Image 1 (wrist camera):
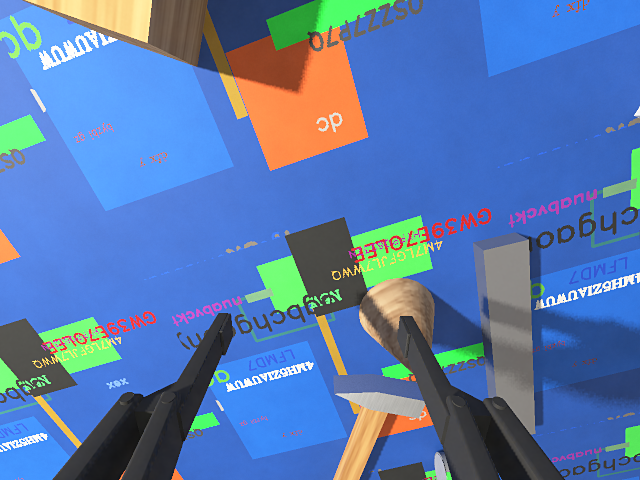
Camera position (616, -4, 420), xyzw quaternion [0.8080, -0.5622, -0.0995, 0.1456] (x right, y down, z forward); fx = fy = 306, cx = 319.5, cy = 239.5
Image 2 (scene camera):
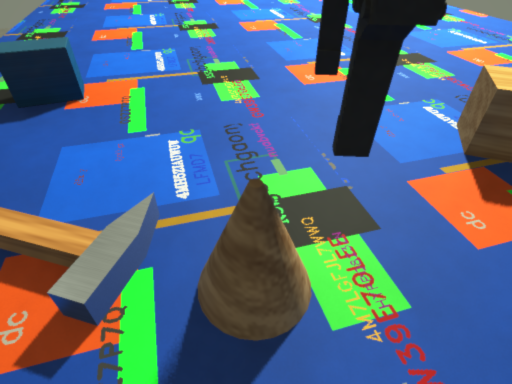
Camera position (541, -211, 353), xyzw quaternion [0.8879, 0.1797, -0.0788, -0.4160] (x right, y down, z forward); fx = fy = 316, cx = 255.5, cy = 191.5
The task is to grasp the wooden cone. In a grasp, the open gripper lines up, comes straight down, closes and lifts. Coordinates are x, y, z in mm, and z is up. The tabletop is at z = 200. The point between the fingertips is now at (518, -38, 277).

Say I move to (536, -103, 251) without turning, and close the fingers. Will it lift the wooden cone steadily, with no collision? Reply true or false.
false
